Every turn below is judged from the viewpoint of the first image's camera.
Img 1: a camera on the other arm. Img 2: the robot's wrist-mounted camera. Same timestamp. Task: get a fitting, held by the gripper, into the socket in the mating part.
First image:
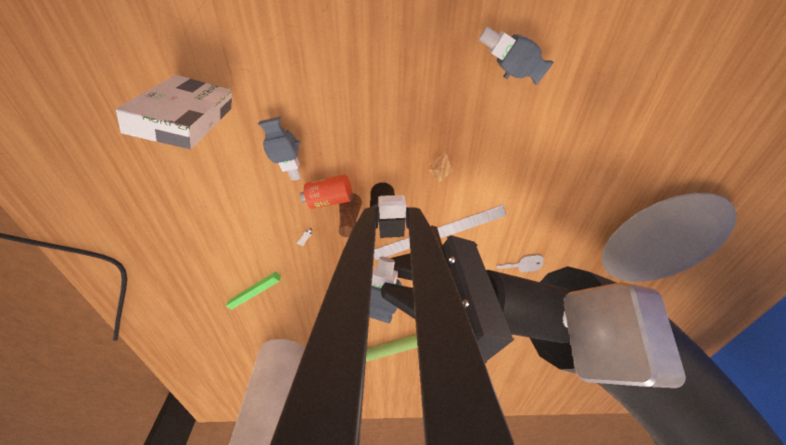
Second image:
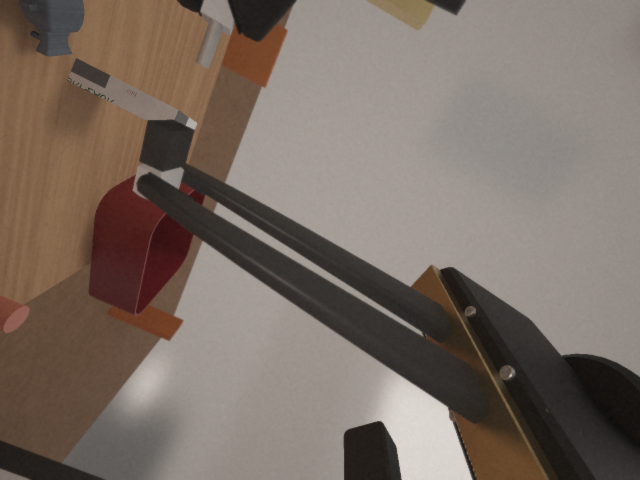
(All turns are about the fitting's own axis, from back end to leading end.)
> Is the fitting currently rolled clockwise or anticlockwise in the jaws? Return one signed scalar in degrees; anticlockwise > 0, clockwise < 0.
-22
